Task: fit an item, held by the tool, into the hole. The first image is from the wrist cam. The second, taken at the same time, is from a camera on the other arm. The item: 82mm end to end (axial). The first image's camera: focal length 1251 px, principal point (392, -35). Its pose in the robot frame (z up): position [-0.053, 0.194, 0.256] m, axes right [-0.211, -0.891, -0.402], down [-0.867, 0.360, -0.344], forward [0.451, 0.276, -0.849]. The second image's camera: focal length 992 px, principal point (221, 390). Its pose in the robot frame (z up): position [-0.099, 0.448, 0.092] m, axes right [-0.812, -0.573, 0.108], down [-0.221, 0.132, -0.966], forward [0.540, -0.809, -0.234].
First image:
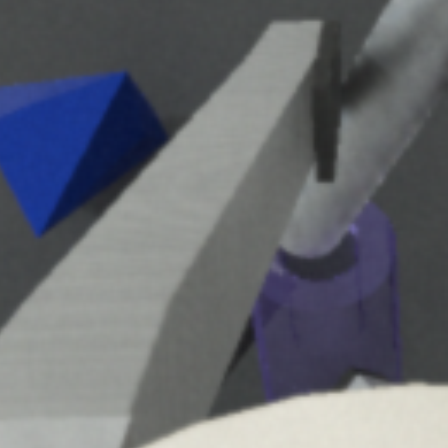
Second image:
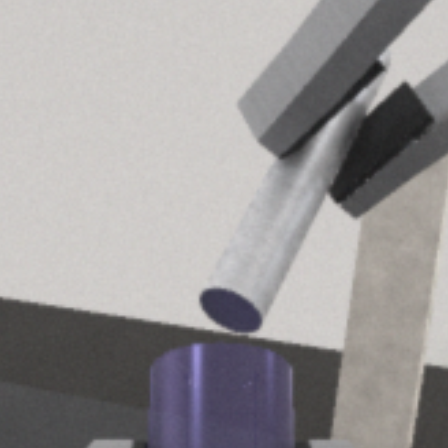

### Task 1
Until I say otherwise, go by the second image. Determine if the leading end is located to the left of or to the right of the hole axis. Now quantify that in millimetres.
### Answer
Right, 1.9 mm

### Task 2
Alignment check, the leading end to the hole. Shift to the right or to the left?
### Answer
Left

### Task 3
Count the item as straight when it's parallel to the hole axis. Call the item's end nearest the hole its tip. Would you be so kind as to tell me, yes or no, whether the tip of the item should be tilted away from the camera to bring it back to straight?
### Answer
Yes

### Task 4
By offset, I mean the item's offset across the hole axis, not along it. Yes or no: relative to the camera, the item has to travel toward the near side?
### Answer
No

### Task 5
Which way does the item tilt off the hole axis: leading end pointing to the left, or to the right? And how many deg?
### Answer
Left, 23°

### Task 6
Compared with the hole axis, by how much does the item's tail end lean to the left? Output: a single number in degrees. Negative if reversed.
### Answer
-23
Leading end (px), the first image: (305, 221)
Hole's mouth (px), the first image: (320, 247)
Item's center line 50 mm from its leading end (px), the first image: (403, 69)
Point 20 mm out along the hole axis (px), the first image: (312, 172)
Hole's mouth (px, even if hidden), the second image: (221, 372)
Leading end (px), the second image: (230, 311)
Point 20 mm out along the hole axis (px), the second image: (221, 283)
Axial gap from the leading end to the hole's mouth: 11.7 mm
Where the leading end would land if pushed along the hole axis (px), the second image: (230, 365)
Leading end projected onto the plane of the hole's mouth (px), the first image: (309, 264)

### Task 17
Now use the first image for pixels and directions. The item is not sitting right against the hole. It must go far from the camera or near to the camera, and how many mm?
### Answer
Far from the camera, by 3.6 mm.

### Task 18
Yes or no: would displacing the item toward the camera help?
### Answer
No
